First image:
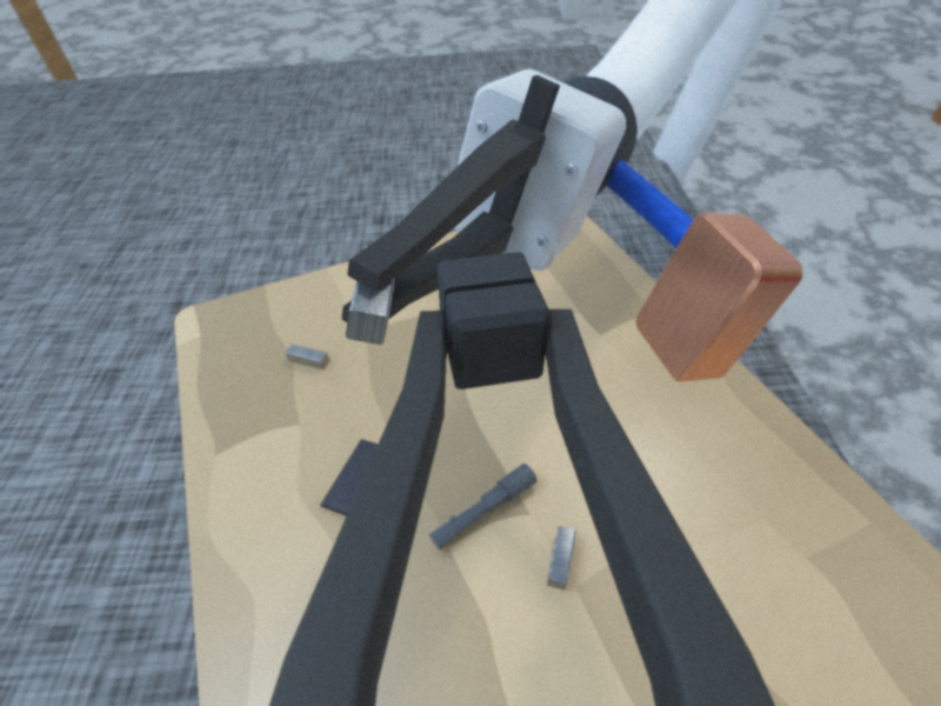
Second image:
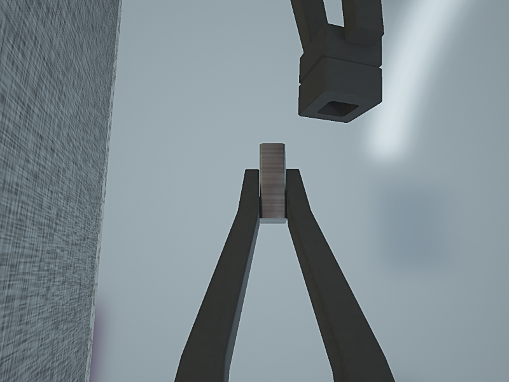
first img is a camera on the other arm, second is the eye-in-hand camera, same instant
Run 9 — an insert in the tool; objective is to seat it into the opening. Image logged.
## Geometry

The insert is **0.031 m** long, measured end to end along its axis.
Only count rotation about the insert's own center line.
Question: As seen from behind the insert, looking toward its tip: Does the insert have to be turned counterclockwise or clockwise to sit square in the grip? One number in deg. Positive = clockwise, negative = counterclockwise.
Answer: 0.0
